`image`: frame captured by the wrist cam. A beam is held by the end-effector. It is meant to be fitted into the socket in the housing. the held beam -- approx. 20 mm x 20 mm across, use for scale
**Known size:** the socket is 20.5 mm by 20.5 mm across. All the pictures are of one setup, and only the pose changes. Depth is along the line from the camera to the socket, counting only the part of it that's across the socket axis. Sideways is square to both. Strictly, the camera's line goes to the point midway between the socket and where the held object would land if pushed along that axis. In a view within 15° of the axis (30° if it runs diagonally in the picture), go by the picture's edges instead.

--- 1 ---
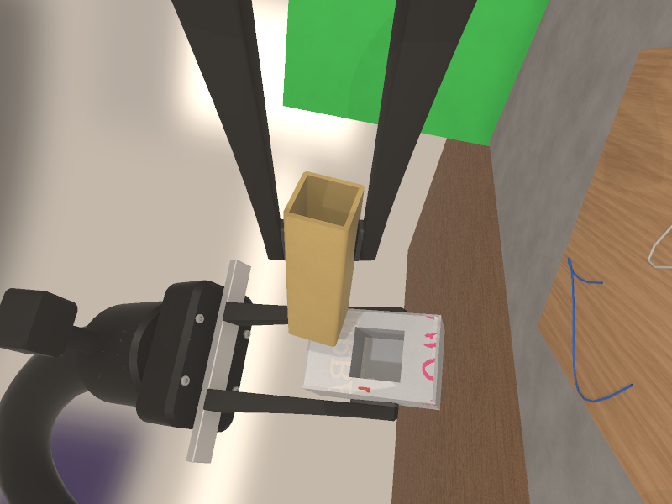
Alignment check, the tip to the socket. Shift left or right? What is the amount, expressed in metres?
0.0224 m right

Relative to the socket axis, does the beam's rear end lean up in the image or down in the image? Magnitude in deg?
16.2 degrees up

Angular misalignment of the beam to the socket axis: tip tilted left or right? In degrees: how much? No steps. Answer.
16.7 degrees left

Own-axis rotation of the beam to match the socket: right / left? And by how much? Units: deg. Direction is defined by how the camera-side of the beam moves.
7.2 degrees right

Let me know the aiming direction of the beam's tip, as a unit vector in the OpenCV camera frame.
[-0.05, 0.62, 0.78]

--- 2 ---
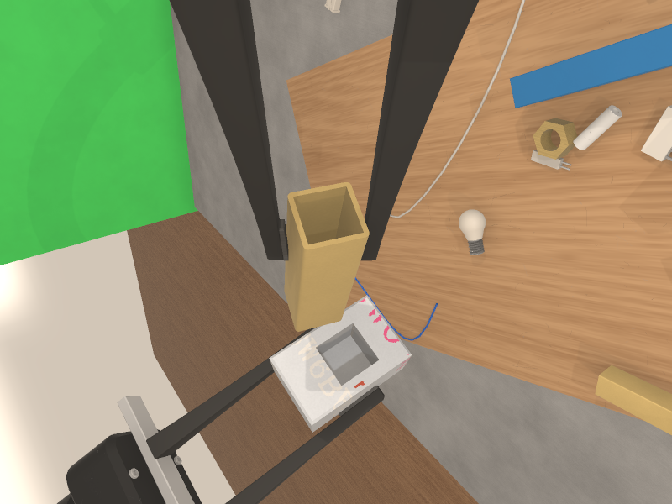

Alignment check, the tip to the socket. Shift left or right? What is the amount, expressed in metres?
0.0163 m right

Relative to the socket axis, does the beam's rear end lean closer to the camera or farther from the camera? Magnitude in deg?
2.9 degrees farther

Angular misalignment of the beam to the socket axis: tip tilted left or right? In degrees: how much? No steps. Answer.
4.2 degrees left

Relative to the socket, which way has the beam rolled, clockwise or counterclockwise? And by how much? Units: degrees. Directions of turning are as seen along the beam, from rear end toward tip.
17.3 degrees clockwise

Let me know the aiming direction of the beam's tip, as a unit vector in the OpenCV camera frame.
[-0.10, 0.47, 0.88]

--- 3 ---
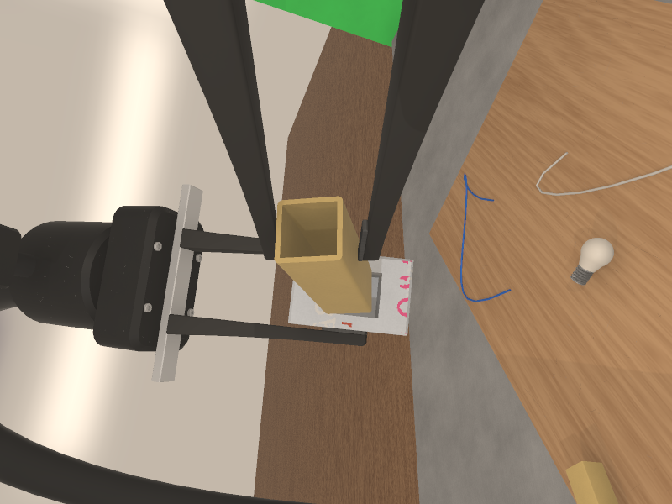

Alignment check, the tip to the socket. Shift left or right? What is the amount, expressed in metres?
0.0047 m right

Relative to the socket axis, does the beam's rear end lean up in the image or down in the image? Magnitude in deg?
10.2 degrees up

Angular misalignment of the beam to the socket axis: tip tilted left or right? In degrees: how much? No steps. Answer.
10.7 degrees right

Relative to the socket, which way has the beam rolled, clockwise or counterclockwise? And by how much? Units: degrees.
6.2 degrees counterclockwise

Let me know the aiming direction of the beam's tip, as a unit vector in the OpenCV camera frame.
[0.19, 0.32, 0.93]

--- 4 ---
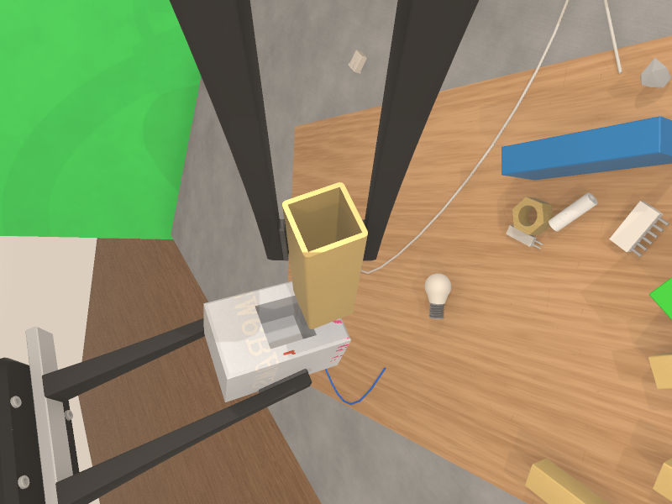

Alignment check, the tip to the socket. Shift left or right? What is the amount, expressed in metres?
0.0123 m left

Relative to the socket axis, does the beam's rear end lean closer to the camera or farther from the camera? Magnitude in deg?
11.5 degrees closer

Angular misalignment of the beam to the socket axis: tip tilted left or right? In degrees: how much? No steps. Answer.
7.5 degrees right

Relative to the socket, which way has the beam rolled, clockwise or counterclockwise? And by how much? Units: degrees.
0.7 degrees counterclockwise

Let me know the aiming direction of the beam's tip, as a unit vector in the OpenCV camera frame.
[-0.03, 0.43, 0.90]

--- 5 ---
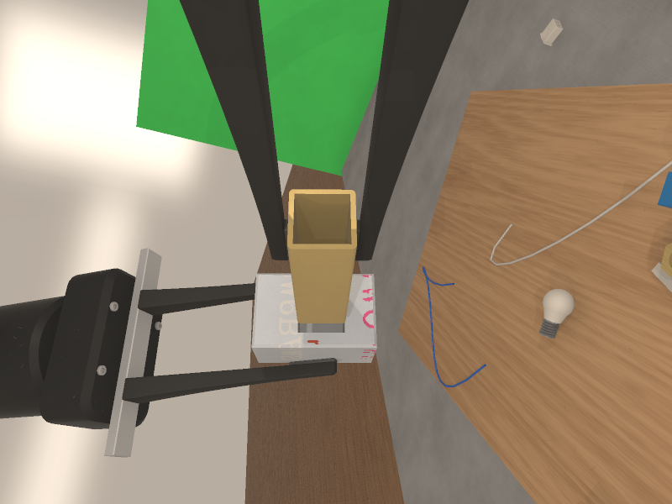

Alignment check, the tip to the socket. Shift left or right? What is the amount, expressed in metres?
0.0000 m

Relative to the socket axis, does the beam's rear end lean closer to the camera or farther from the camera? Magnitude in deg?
0.0 degrees

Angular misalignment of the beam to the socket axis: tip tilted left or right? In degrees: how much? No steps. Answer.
0.0 degrees

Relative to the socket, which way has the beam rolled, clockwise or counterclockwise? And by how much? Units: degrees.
0.0 degrees

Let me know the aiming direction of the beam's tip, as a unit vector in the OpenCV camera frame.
[-0.03, 0.43, 0.90]

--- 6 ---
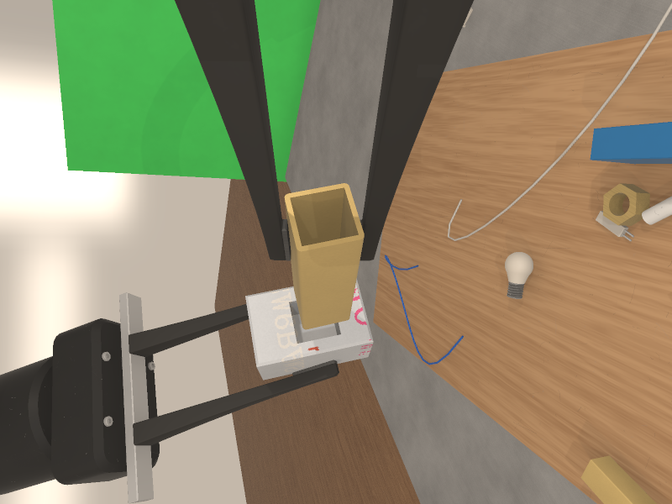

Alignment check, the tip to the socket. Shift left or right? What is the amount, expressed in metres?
0.0031 m left

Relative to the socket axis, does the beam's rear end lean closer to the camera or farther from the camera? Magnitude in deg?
1.2 degrees farther

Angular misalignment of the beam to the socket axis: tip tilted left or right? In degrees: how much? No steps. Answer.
0.5 degrees left

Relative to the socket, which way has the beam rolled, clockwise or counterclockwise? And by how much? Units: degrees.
1.1 degrees counterclockwise

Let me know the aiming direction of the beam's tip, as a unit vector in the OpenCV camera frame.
[-0.04, 0.45, 0.89]

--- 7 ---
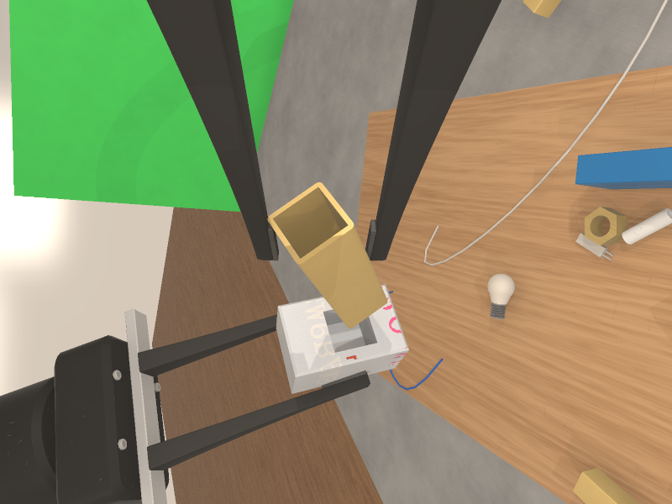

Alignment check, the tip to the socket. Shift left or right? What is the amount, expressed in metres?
0.0024 m right

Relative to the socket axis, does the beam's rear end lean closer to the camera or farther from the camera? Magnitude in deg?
13.6 degrees closer

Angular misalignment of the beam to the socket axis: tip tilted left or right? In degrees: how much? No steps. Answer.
17.1 degrees right

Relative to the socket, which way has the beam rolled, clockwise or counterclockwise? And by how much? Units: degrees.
16.6 degrees counterclockwise

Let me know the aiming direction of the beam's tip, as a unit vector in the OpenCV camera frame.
[0.23, 0.40, 0.89]
